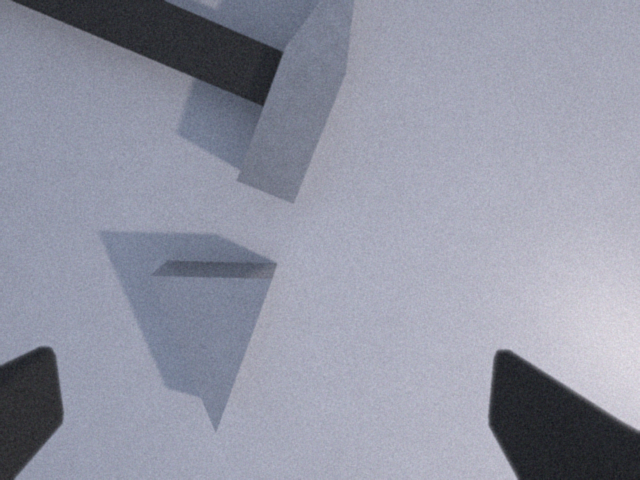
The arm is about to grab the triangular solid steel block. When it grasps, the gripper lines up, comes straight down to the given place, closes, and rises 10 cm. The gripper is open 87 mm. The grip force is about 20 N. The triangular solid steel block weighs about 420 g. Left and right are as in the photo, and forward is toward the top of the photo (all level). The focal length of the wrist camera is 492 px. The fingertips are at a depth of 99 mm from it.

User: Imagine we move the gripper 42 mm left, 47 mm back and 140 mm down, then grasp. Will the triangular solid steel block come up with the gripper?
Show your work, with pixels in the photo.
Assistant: Open fingertips: (134, 322) and (308, 323)
Their height above the table: 5 mm
Way in: clear.
The fingers overlap it by 20 mm from their tips.
Width at the pads: 38 mm
Once gripped, the pads press on it about 20° from head-on.
Weight: about 420 g
Center of mass: (218, 321), 4 mm horizontally from the middle of where it's gripped
The pads can hold that.
Answer: Yes.

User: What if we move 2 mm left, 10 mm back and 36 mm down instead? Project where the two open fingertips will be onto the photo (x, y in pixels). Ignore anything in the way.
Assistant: (127, 348) and (439, 350)

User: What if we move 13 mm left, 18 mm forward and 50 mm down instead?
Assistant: (98, 240) and (396, 241)

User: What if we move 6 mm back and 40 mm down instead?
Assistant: (135, 329) and (443, 331)

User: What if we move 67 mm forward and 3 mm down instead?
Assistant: (20, 33) and (517, 33)
